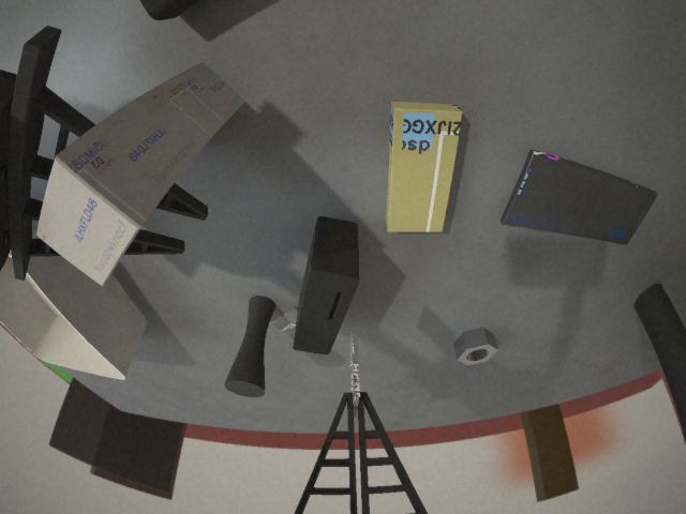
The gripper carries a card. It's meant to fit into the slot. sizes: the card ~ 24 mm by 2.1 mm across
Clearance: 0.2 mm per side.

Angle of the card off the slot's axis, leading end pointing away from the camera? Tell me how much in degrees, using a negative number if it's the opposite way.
+2
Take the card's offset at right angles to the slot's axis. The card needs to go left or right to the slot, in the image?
Left
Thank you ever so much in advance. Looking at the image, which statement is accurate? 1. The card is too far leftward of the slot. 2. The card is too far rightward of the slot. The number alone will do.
2
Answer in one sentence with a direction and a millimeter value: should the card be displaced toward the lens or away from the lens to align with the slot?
It should be displaced 6 mm away from the lens.
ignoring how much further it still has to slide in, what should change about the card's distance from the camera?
make it farther
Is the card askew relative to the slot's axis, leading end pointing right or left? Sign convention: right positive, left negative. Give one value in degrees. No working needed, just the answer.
-2
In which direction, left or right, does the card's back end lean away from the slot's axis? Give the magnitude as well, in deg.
2° right
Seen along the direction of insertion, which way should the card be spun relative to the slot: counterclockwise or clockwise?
It should be spun clockwise.
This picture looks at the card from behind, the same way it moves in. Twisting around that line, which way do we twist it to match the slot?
Clockwise.
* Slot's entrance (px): (334, 307)
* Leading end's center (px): (352, 343)
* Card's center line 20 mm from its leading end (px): (354, 382)
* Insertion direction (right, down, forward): [0.02, -0.69, 0.72]
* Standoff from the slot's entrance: 25 mm
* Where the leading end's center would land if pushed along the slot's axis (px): (352, 301)
